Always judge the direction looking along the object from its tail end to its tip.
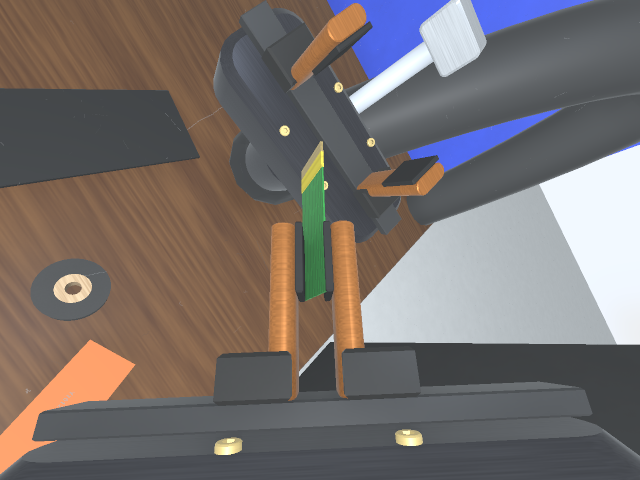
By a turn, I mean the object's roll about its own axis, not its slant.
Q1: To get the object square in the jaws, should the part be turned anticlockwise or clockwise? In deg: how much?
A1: Anticlockwise, 23°
